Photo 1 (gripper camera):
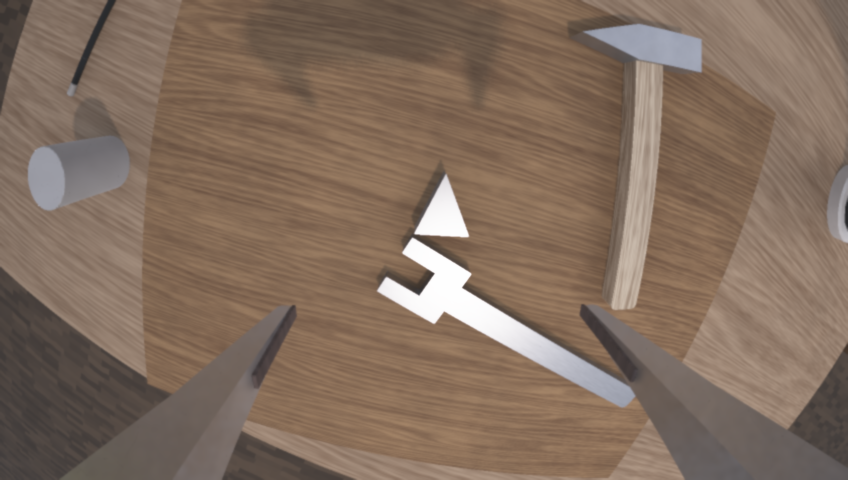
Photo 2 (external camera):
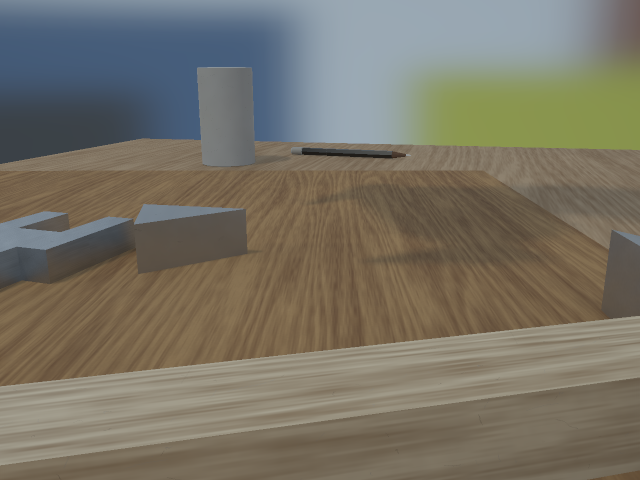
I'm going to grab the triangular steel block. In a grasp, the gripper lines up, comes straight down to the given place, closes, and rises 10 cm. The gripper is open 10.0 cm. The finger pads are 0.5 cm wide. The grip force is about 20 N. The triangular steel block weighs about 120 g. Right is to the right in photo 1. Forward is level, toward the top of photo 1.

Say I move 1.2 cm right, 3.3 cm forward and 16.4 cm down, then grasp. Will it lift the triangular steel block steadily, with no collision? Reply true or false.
false

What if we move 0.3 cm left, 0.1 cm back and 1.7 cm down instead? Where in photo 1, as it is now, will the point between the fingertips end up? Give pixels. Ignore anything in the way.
(429, 294)

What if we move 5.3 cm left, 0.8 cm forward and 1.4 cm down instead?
(296, 275)

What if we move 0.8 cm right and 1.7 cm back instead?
(463, 354)

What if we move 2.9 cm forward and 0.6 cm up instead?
(444, 236)
